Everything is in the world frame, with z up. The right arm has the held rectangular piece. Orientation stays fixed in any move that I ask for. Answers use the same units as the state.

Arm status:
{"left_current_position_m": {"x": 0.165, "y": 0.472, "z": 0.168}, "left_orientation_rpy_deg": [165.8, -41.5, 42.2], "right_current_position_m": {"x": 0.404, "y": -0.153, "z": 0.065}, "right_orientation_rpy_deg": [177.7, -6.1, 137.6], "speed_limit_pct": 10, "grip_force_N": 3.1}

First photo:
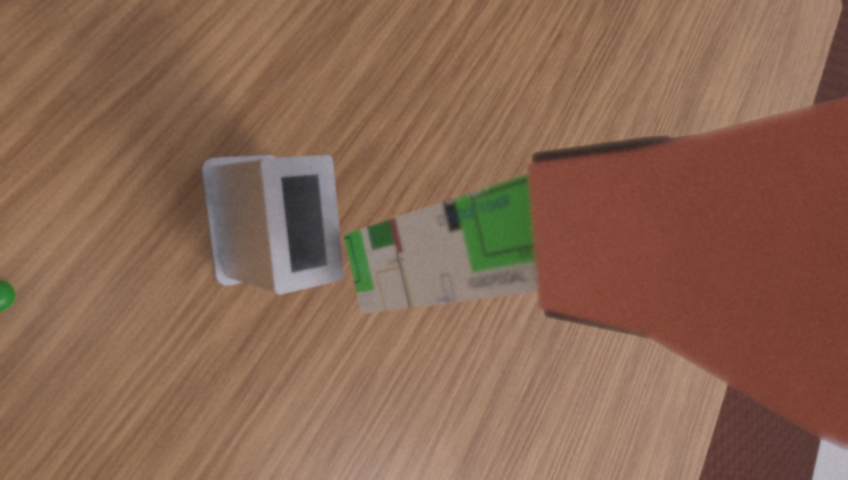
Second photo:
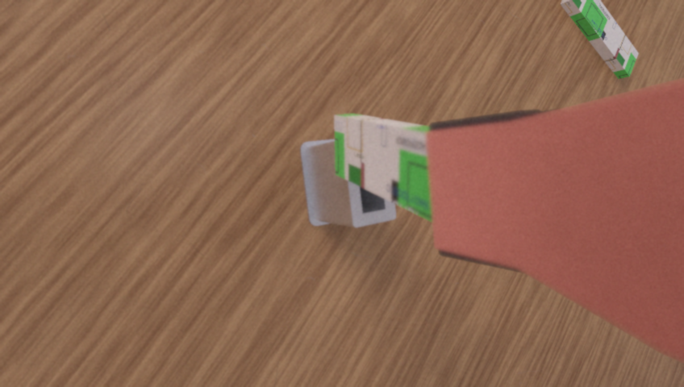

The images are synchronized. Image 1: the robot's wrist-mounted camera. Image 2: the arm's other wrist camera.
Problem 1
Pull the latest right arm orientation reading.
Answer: [177.7, -6.1, 137.6]

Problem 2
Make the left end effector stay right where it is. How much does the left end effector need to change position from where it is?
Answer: {"x": 0.000, "y": 0.000, "z": 0.000}
